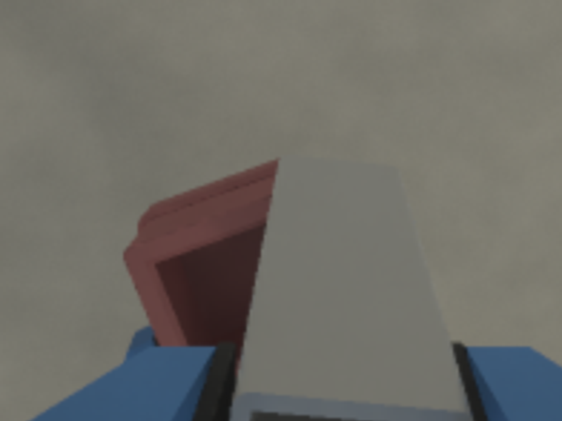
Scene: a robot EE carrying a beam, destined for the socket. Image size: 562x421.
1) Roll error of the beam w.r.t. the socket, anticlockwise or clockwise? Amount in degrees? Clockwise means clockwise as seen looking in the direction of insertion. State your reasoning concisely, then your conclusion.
Across its tip, its midline runs from [272, 212] to [393, 225]
Matched to the socket, that would run from [276, 239] to [390, 198]
So it's rolled about 27° clockwise
Answer: 27° clockwise
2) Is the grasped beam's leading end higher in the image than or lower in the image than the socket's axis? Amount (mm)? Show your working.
Tip at [333, 219], socket at [233, 300]
Gap along the axis ≈ 2.4 mm
Pushed straight in, it lands at [333, 216]
Its miss has a component of 82.9 px toward the top of the picture
Scale that way ≈ 5.8 px/mm
Offset = 82.9 / 5.8 = 14.3 mm
Answer: 14.3 mm higher
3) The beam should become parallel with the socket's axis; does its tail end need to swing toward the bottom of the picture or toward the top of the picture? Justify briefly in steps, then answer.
Tip at [333, 219]
50 mm back along its center line: [336, 324]
If it were straight, that would be at [330, 305]
The difference has a component of 19.4 px toward the bottom of the picture
At about 7.91 px/mm, that's 19.4 / 7.91 = 2.5 mm
Its tail end leans asin(2.5 / 50) = 3° that way, so its tip points toward the top of the picture
Answer: Up
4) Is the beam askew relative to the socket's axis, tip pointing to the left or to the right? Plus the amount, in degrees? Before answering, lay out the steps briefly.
Tip at [333, 219]
50 mm back along its center line: [336, 324]
If it were straight, that would be at [330, 305]
The difference has a component of 6.6 px to the right
At about 8.25 px/mm, that's 6.6 / 8.25 = 0.8 mm
Its tail end leans asin(0.8 / 50) = 1° that way, so its tip points to the left
Answer: 1° left
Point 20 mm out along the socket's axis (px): [220, 337]
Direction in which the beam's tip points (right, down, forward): [-0.07, -0.23, 0.97]
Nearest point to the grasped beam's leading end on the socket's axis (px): [232, 304]
